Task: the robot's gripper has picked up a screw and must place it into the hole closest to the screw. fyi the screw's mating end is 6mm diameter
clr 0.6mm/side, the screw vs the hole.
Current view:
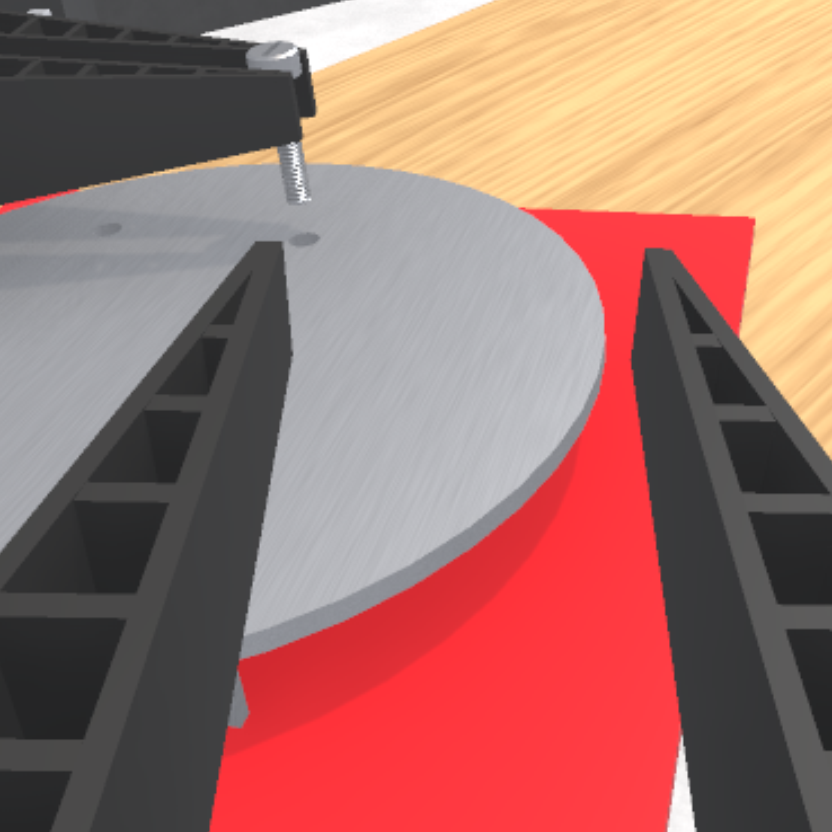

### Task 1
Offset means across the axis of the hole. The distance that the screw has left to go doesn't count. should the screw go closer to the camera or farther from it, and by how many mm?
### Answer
closer to the camera, 4 mm
